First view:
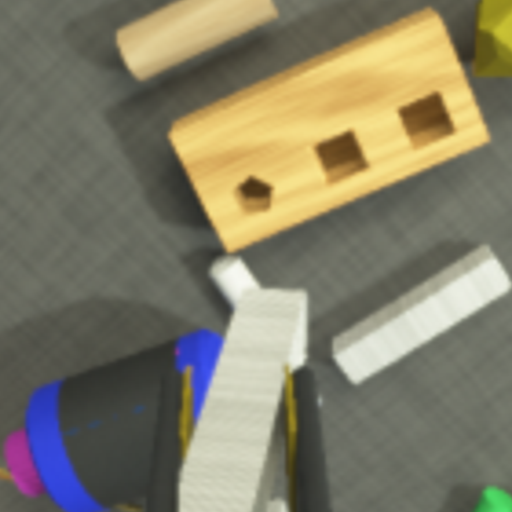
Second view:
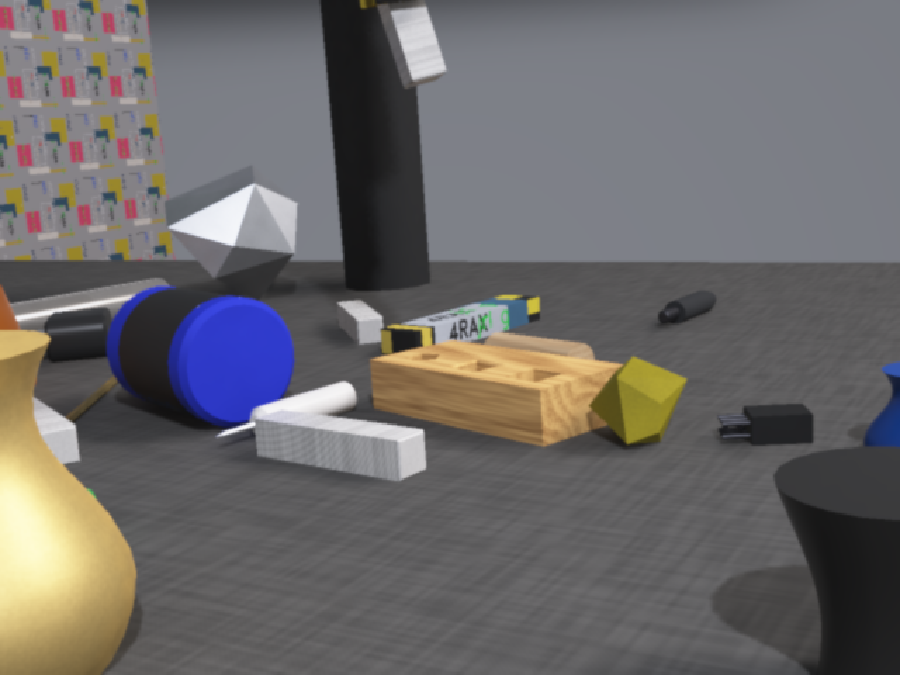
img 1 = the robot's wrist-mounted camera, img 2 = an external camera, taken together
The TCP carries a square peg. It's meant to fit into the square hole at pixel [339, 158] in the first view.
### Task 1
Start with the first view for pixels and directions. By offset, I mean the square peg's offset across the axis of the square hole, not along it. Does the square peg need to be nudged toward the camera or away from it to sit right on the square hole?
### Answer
Toward it

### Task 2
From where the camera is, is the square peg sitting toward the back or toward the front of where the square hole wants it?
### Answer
back

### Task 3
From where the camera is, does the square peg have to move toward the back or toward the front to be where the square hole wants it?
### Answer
front

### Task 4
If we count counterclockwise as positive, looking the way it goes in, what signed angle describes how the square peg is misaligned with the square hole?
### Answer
-23.9°

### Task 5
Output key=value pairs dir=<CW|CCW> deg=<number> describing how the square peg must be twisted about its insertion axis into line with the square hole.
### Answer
dir=CCW deg=23.9

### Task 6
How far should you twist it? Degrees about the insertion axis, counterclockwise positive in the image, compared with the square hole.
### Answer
+23.9

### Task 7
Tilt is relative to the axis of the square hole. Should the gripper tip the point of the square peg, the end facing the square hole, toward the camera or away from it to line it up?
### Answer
Away from it

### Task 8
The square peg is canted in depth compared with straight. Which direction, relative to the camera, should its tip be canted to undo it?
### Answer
Away from the camera

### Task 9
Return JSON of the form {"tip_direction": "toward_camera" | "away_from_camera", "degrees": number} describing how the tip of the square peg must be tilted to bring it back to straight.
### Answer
{"tip_direction": "away_from_camera", "degrees": 11.3}

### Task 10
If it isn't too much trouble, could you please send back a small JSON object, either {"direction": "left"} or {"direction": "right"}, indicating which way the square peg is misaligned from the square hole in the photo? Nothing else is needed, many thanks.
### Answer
{"direction": "left"}

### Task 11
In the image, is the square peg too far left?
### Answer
Yes

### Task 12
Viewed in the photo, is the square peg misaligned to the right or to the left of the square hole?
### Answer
Left

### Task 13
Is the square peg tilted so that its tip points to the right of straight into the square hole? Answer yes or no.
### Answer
yes
